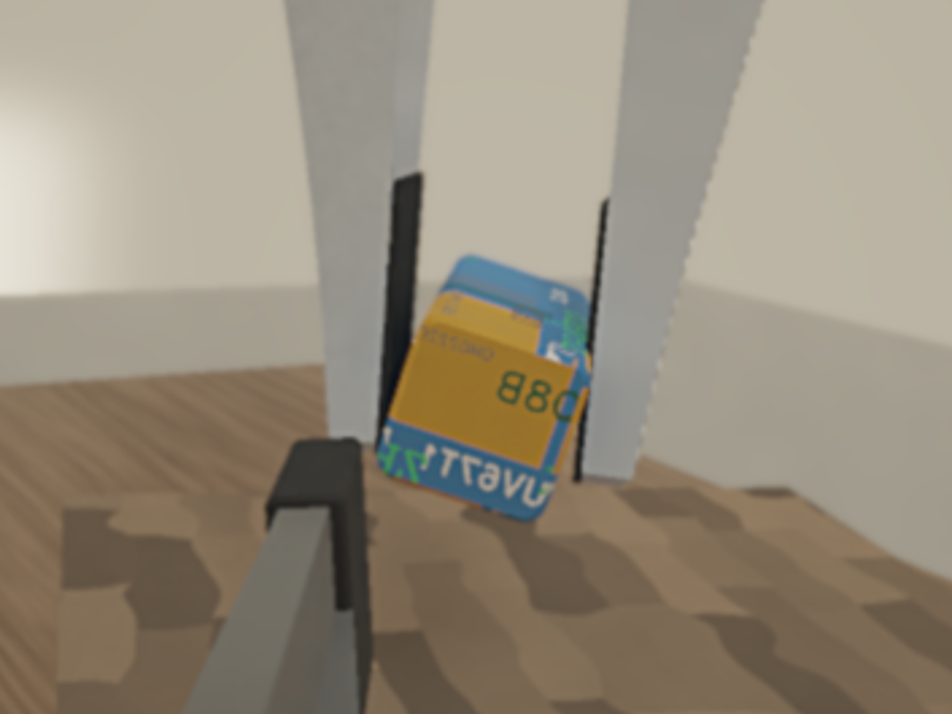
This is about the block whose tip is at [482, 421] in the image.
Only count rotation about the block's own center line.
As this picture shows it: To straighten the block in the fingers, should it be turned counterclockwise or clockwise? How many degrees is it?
Counterclockwise, 13.6°

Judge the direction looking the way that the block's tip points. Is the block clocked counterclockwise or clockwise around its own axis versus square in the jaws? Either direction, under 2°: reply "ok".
Counterclockwise

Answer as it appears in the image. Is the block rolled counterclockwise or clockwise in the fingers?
Clockwise

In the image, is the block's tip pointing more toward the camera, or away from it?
Toward
